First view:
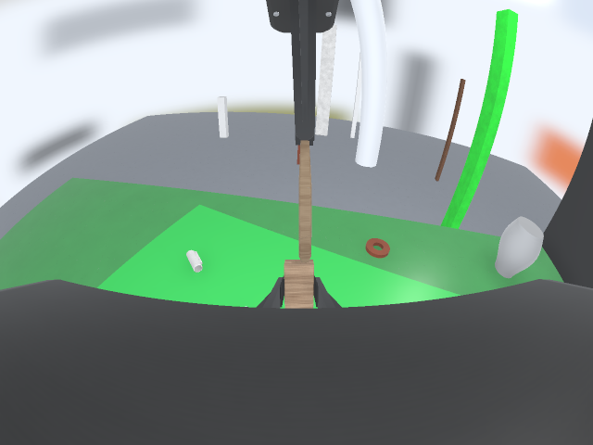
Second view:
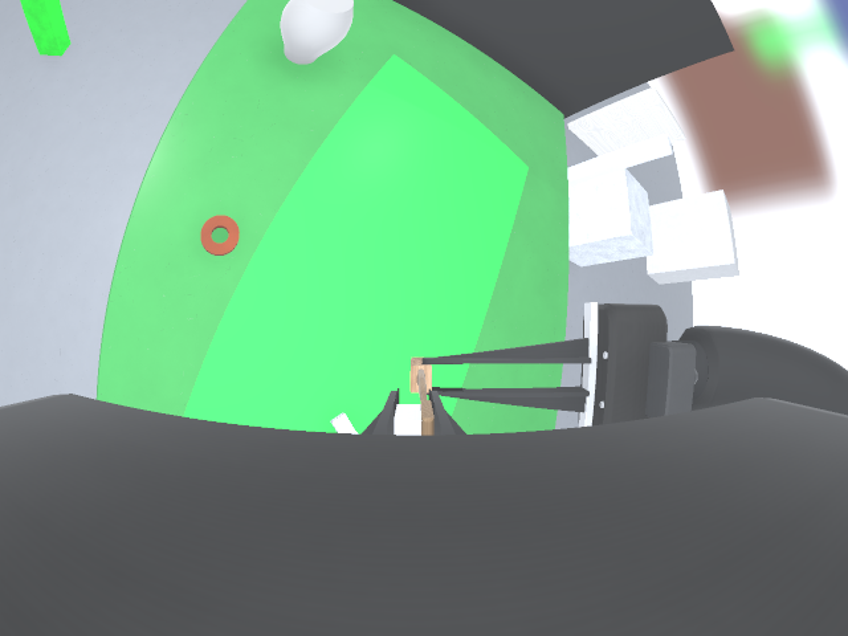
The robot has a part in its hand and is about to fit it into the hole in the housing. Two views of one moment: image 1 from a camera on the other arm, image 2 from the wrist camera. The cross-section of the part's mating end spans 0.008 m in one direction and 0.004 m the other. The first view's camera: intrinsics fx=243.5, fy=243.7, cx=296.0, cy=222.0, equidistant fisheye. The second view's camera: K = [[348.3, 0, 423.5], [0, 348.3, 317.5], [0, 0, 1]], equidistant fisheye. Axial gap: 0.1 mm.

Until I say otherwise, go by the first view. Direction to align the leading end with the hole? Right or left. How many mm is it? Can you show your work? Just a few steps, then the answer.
Leading end at (305, 261), hole at (299, 262)
Gap along the axis ≈ 0.1 mm
Pushed straight in, it lands at (305, 262)
Its miss has a component of 6.0 px right
Scale that way ≈ 1.58 px/mm
Offset = 6.0 / 1.58 = 3.8 mm
Final answer: Left, 3.8 mm
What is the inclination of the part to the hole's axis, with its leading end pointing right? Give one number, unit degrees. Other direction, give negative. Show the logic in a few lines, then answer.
Leading end at (305, 261)
50 mm back along its center line: (305, 182)
If it were straight, that would be at (305, 182)
The difference has a component of 0.0 px right
At about 1.63 px/mm, that's 0.0 / 1.63 = 0.0 mm
Its tail end leans asin(0.0 / 50) = 0° that way
Final answer: 0
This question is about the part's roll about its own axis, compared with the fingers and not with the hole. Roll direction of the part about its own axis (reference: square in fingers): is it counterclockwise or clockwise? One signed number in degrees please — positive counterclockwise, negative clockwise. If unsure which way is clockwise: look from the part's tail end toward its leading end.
0
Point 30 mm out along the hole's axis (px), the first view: (299, 214)
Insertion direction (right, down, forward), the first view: [0.00, 0.99, 0.11]
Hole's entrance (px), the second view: (421, 379)
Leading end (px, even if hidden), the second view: (420, 373)
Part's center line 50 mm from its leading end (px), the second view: (422, 389)
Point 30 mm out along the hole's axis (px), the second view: (422, 388)
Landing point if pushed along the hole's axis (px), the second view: (420, 373)
